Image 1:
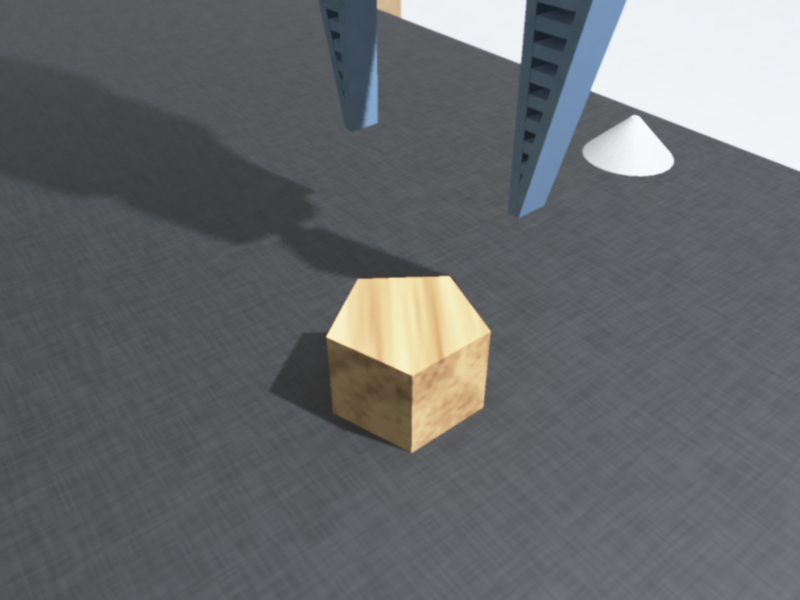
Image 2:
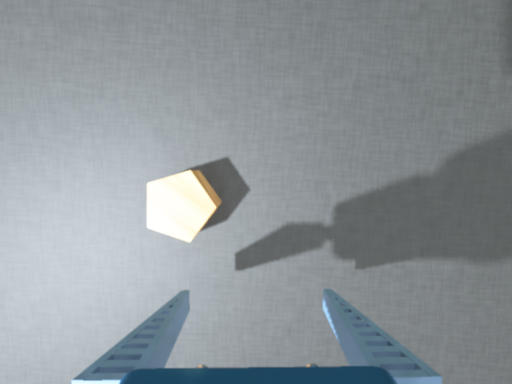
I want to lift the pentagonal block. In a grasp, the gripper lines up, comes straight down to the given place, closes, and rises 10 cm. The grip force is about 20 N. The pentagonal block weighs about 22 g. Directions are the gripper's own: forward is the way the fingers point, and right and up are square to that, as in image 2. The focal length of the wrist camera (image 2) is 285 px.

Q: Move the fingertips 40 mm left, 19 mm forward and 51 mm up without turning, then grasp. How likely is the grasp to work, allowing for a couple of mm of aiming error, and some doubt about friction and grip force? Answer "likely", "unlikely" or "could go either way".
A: likely
